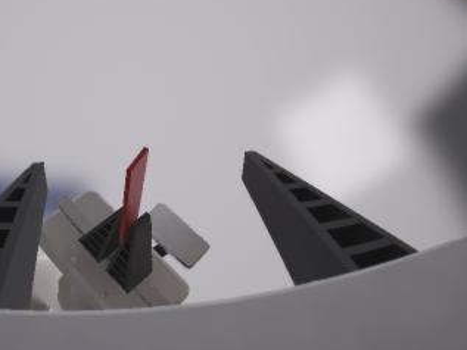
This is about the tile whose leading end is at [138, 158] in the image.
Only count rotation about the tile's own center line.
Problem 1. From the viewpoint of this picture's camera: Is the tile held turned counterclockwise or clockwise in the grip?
counterclockwise
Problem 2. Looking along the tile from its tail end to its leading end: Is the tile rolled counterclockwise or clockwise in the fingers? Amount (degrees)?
clockwise, 15°
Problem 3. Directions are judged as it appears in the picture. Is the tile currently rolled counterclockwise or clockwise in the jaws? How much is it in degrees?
counterclockwise, 15°
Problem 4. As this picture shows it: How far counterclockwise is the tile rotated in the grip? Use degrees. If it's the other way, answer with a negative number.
15
